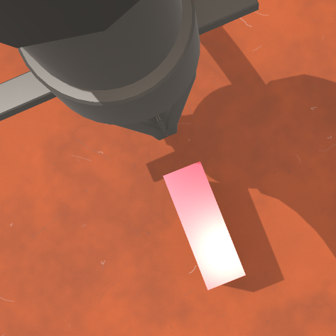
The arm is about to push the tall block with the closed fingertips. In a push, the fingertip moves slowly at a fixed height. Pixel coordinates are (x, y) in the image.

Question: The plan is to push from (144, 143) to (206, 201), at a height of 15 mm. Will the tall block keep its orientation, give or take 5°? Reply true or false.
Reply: false
